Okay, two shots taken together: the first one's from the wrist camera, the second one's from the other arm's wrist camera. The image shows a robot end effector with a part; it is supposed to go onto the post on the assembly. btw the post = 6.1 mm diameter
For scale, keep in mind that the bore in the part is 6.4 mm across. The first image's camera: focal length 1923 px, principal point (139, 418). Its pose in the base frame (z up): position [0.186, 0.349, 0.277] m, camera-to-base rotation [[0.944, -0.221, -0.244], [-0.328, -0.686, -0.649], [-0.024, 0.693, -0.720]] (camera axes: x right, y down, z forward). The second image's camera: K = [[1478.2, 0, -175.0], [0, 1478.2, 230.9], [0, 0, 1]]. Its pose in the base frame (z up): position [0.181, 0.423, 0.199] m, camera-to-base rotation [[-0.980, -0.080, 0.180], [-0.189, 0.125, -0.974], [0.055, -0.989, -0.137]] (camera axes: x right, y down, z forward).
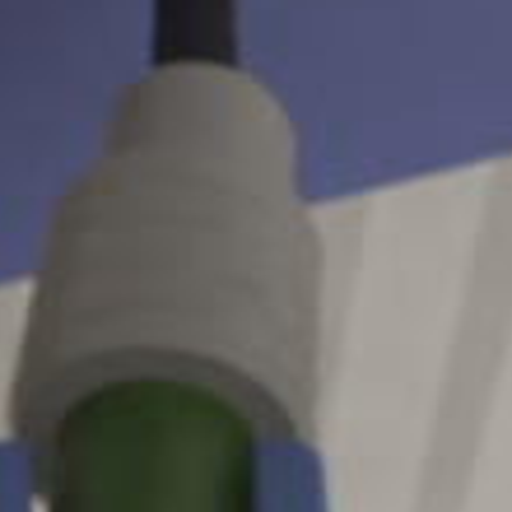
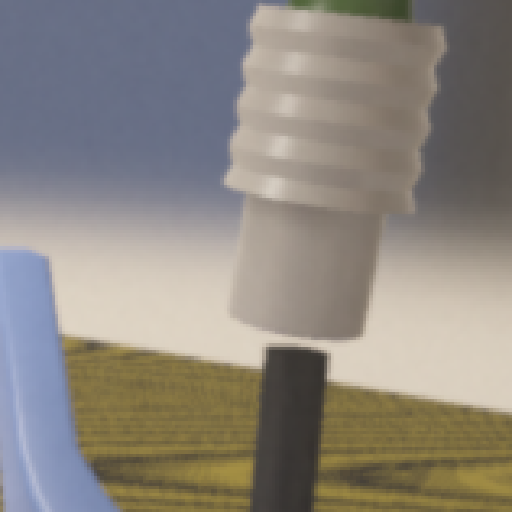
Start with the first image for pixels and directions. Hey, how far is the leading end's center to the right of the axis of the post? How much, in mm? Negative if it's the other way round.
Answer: 0.2
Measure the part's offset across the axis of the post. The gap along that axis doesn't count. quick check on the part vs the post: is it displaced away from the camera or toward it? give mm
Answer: toward the camera, 1.7 mm
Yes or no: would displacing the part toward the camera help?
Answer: No
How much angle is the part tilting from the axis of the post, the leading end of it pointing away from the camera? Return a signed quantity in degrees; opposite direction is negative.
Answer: 0
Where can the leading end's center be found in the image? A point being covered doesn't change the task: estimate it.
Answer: (196, 141)
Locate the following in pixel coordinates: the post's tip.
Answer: (193, 136)
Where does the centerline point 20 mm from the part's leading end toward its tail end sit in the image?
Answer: (171, 340)
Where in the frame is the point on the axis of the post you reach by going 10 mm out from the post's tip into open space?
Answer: (193, 228)
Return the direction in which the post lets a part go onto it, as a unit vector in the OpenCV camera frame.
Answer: [0.02, -0.69, 0.72]
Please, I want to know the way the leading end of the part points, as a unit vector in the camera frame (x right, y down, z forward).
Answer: [0.10, -0.69, 0.72]
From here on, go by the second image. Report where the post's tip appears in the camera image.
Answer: (297, 351)
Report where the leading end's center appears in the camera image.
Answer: (294, 324)
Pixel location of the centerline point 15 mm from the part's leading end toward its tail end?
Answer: (321, 170)
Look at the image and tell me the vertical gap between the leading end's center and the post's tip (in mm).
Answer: 2.9
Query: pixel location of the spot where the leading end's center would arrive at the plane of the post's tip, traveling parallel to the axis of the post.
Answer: (291, 353)
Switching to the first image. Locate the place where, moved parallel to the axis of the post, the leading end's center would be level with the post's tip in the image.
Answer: (196, 116)
